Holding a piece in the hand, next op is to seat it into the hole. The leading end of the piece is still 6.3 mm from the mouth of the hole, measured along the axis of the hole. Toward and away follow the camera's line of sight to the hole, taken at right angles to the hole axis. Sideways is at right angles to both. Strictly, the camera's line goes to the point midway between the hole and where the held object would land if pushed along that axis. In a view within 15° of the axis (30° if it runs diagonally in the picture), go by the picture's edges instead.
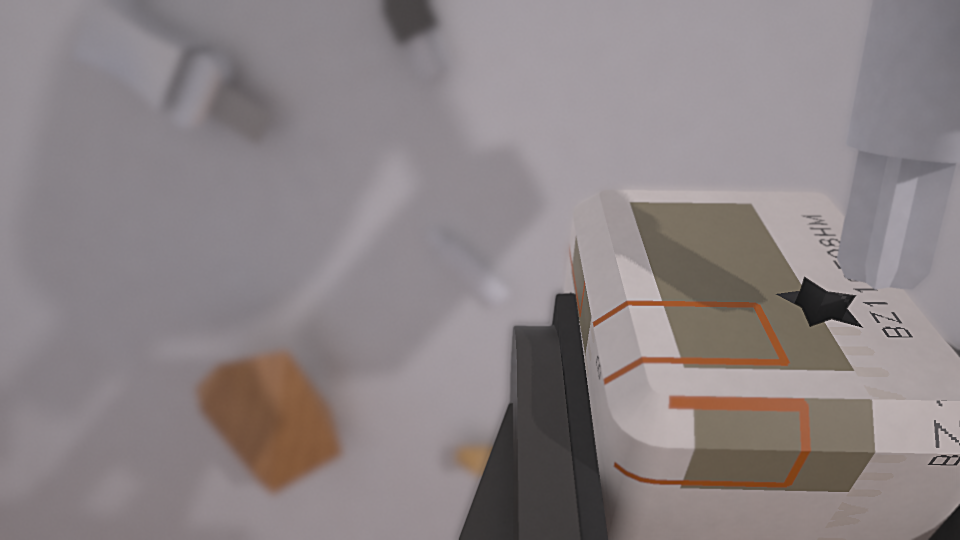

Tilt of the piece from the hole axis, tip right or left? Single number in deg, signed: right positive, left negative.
12
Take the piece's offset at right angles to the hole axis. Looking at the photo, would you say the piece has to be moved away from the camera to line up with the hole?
Yes
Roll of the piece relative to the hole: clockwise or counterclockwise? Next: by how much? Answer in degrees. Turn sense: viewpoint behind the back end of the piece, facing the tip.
2 degrees clockwise
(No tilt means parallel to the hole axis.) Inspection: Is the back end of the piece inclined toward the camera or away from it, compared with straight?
The back end is inclined 16° away from the camera.
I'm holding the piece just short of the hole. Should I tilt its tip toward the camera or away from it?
Away from the camera.
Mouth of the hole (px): [821, 303]
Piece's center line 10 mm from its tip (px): [913, 127]
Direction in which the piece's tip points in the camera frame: [0.00, 0.95, 0.30]
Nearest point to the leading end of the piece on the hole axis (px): [851, 237]
